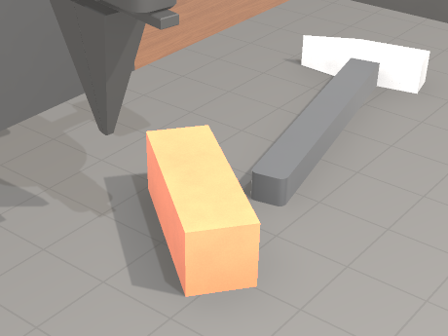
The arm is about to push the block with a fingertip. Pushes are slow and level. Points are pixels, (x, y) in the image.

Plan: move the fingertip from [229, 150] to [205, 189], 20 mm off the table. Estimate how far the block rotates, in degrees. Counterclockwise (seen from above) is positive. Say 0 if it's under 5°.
18
